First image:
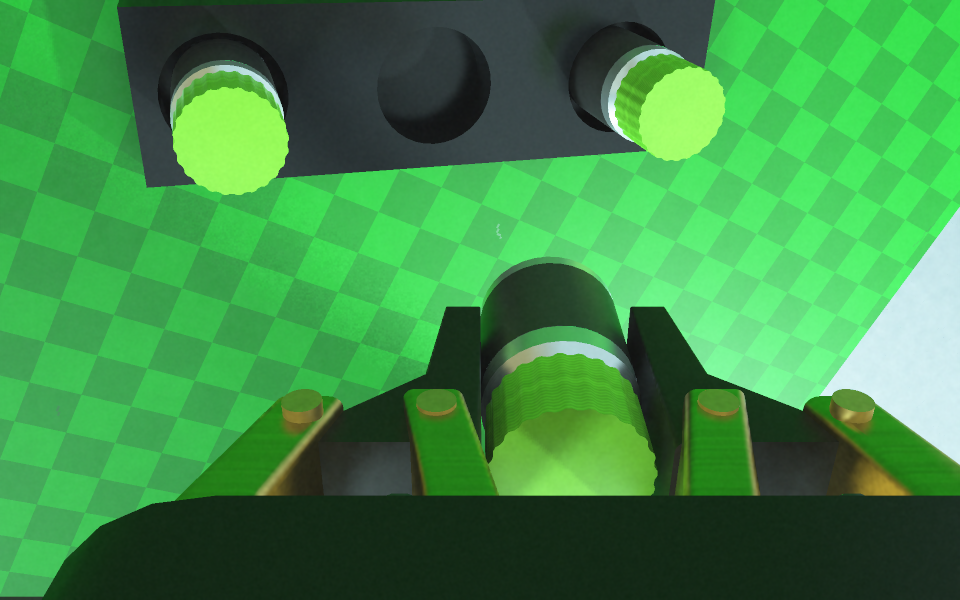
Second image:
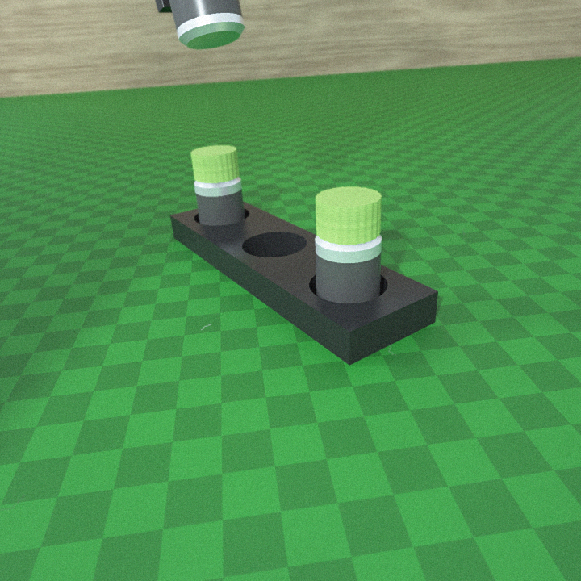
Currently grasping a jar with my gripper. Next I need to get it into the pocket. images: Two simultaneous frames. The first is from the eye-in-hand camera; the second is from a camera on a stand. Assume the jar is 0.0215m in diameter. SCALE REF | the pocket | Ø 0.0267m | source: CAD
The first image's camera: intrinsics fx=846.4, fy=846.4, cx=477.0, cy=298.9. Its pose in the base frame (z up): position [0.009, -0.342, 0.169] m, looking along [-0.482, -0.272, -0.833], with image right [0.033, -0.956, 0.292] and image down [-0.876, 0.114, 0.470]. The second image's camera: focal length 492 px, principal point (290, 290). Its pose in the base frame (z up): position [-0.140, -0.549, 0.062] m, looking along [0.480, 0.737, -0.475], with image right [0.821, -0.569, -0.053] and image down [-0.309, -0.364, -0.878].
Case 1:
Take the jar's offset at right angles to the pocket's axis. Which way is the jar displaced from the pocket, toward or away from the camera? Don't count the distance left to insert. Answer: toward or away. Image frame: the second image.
toward
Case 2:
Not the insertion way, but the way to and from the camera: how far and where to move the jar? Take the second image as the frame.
8 mm farther from the camera
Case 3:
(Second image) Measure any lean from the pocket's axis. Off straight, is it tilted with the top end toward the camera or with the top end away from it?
Top away
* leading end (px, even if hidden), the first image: (546, 311)
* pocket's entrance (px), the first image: (435, 87)
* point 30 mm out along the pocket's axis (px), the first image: (473, 126)
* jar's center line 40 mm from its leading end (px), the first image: (570, 470)
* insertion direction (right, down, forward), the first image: [-0.29, -0.47, 0.83]
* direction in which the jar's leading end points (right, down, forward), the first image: [0.00, -0.47, 0.88]
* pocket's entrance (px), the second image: (274, 243)
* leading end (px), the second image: (213, 40)
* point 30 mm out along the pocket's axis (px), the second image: (268, 171)
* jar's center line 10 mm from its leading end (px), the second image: (205, 6)
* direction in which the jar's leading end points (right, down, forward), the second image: [0.20, 0.95, 0.23]
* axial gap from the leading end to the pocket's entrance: 75 mm
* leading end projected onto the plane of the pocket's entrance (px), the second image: (237, 254)
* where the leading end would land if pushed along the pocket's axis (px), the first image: (431, 157)
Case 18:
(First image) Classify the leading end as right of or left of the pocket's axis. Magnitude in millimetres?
left, 1 mm
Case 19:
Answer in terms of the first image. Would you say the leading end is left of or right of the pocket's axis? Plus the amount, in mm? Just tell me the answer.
left, 1 mm
